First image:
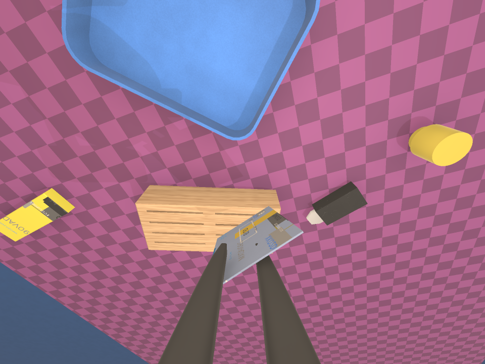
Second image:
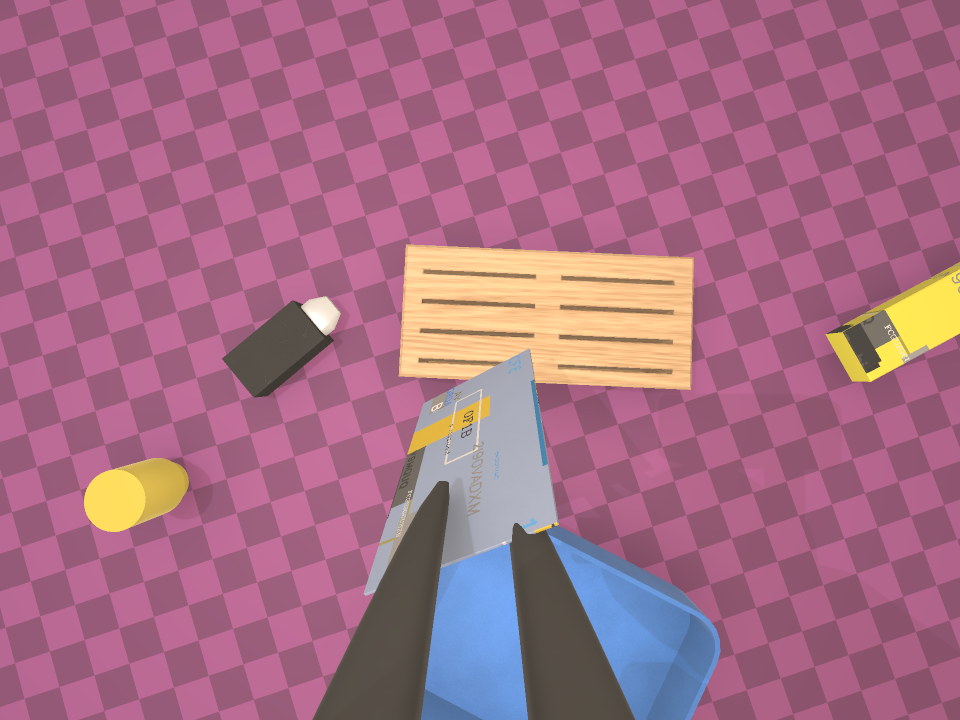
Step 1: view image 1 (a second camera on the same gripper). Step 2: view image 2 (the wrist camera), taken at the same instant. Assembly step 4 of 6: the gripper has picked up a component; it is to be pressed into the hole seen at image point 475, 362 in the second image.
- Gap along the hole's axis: 19.0 mm
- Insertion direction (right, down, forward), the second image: [0.00, 0.04, 1.00]
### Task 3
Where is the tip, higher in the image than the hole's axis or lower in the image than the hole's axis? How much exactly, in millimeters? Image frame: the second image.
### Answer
Lower, 7.1 mm
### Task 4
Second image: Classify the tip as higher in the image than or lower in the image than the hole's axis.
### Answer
Lower
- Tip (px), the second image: [474, 377]
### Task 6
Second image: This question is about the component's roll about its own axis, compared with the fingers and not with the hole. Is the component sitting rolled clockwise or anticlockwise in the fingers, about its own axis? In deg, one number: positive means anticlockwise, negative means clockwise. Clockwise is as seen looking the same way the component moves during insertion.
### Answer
+32
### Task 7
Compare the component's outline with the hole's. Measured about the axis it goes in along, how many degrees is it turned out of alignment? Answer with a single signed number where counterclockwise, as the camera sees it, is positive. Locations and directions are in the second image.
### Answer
+34 degrees
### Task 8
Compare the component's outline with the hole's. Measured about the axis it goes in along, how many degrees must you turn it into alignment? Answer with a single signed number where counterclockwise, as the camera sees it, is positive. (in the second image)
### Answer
-34 degrees
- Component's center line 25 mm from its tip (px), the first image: [244, 229]
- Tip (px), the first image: [243, 222]
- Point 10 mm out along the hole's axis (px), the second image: [475, 362]
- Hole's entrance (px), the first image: [243, 214]
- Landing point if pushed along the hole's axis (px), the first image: [243, 209]
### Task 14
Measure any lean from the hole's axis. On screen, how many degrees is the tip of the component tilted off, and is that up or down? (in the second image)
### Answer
30°, up
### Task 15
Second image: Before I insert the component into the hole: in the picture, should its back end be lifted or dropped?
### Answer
Lifted
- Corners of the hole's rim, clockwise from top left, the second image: [419, 358], [532, 363], [531, 367], [419, 362]
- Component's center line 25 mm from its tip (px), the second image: [470, 411]
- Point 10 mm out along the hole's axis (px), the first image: [243, 221]
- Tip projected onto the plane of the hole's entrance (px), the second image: [475, 377]
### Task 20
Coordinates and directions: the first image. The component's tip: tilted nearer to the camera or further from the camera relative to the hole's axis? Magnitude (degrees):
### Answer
Further, 30 degrees
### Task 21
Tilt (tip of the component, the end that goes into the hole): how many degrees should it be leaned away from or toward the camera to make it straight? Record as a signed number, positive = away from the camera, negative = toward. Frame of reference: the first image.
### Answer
-30°
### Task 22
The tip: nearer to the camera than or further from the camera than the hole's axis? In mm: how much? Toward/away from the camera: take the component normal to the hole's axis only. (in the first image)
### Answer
Nearer, 7.1 mm
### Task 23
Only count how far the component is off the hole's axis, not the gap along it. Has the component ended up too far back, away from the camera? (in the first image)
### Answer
No
